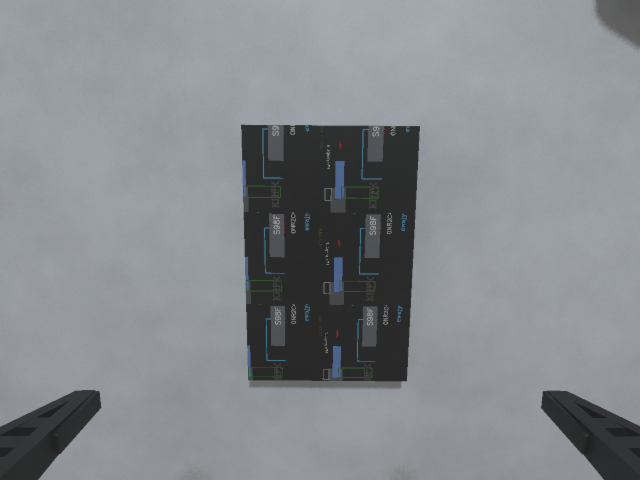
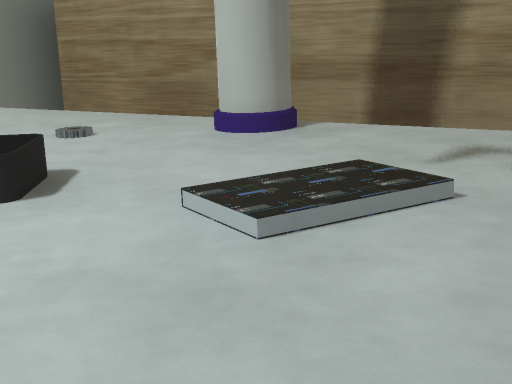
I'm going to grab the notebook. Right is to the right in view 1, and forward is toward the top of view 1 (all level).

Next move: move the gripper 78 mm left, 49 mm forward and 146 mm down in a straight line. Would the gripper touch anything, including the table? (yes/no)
yes
